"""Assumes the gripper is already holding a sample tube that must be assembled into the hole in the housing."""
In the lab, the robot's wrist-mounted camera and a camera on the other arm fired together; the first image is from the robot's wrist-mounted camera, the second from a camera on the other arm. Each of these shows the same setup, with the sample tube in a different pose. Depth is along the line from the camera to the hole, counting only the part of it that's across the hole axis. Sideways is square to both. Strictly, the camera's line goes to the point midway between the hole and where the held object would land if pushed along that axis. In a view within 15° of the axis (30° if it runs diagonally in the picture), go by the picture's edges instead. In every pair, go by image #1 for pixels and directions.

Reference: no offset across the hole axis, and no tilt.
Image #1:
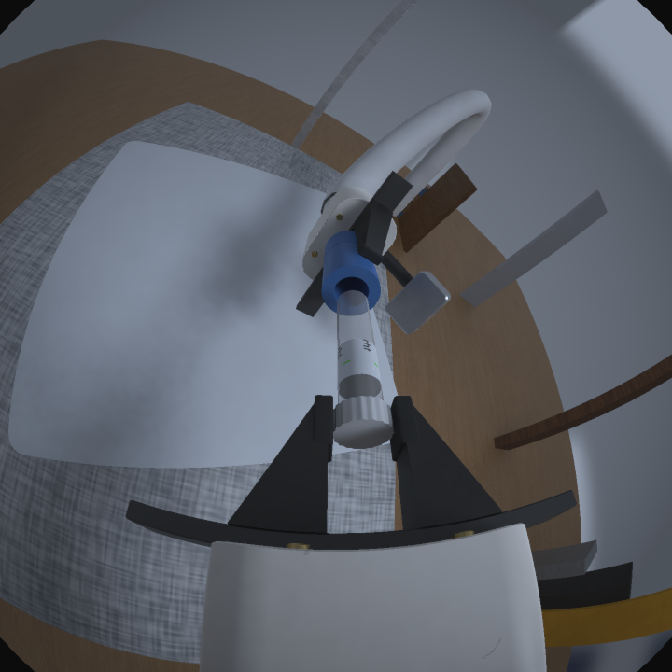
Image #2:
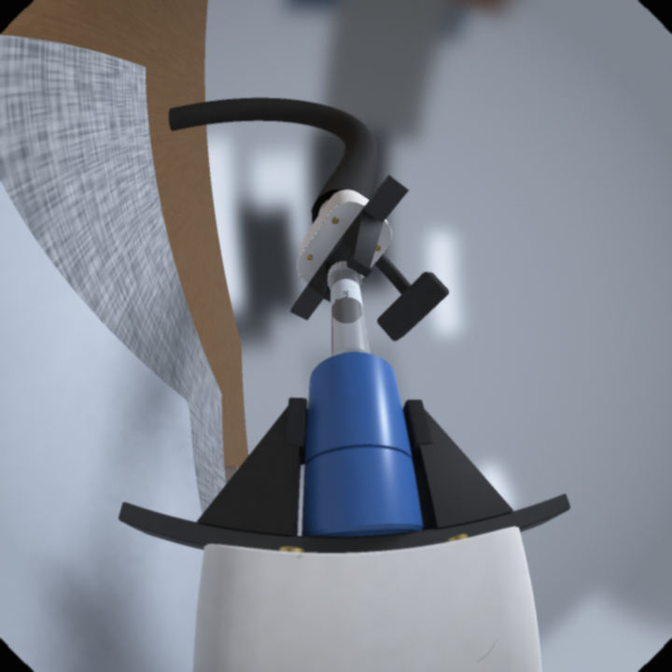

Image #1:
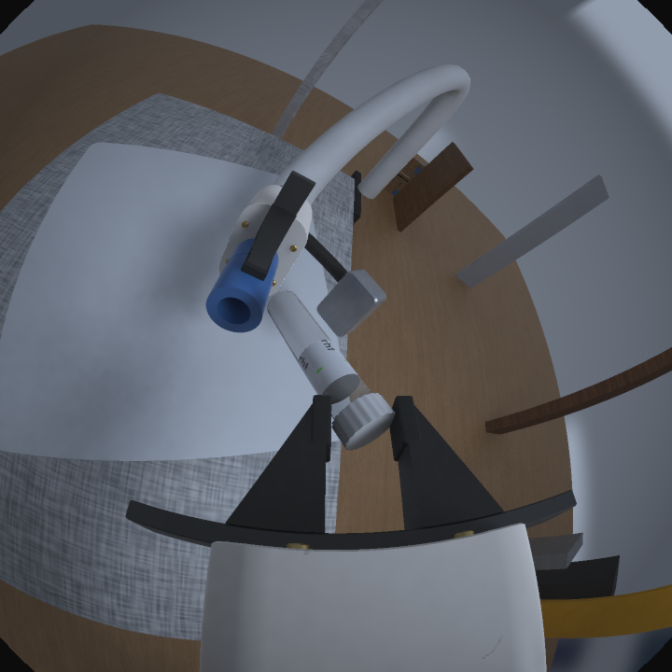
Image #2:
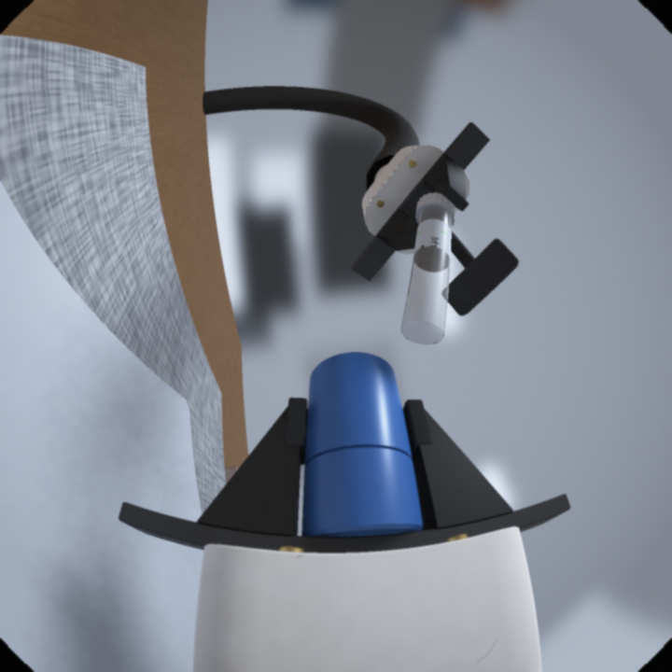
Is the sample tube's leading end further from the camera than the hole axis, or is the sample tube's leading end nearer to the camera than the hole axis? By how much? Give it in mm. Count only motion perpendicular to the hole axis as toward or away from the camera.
Nearer, 20 mm
